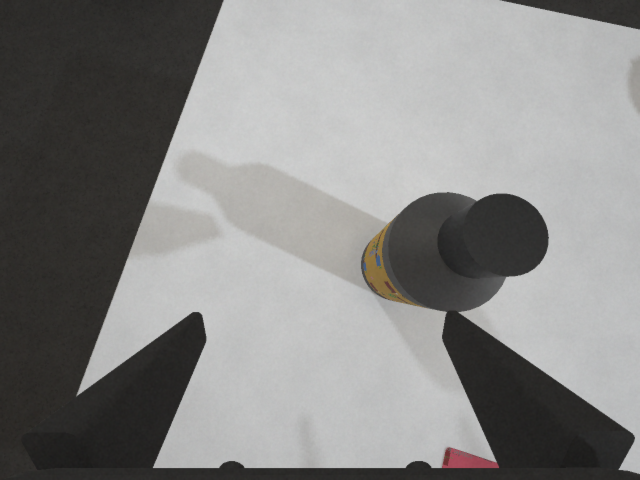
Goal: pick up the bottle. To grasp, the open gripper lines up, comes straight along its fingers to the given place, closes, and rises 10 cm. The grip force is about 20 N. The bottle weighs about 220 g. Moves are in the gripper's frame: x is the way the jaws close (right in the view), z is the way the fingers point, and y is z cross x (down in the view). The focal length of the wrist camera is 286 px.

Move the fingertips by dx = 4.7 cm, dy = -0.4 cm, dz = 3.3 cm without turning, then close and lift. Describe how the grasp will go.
It's held firmly, and lifts cleanly.

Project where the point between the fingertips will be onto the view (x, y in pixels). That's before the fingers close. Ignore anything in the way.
(415, 277)

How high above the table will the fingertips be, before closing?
9.1 cm

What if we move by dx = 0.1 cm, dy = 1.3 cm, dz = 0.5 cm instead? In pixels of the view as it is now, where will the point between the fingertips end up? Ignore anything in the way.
(325, 343)

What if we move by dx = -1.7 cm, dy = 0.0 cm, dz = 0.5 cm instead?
(283, 318)
